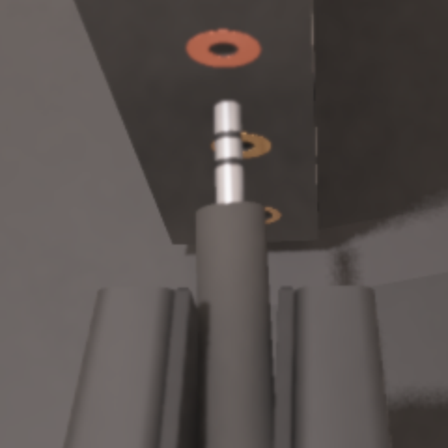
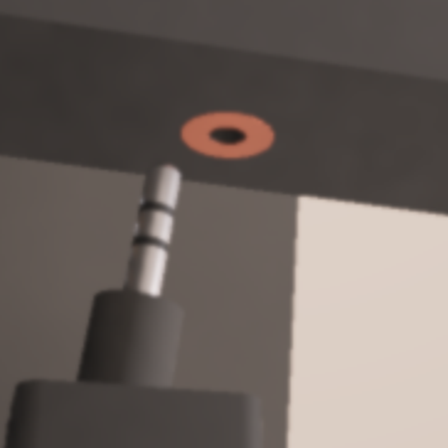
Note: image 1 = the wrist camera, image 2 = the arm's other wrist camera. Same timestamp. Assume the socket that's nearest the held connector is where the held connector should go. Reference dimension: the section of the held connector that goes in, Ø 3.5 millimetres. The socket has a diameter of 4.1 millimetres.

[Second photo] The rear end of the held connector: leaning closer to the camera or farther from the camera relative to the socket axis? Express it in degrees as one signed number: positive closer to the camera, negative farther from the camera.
-2
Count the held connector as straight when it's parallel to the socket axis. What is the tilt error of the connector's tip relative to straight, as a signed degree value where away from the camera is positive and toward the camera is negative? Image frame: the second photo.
-2°
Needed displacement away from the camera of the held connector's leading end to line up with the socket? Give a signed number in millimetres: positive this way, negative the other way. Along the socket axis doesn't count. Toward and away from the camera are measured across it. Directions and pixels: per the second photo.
0.9
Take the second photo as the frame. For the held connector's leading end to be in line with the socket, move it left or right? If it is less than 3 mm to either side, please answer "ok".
Right
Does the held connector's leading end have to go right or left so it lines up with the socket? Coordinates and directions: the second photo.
Right
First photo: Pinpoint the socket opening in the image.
(223, 49)
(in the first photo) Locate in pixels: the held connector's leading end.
(227, 103)
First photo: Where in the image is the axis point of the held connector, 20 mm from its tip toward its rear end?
(232, 261)
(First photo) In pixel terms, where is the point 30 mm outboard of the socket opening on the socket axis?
(213, 289)
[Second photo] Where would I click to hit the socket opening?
(227, 135)
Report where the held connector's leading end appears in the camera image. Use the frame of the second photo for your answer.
(164, 169)
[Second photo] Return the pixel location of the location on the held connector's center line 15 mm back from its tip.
(136, 316)
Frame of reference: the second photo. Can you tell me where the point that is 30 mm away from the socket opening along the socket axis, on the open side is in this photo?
(212, 438)
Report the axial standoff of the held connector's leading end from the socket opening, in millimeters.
4.7
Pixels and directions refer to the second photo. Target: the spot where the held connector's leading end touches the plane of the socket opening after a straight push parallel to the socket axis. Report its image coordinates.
(167, 127)
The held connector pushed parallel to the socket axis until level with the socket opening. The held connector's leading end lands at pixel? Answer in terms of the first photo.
(228, 71)
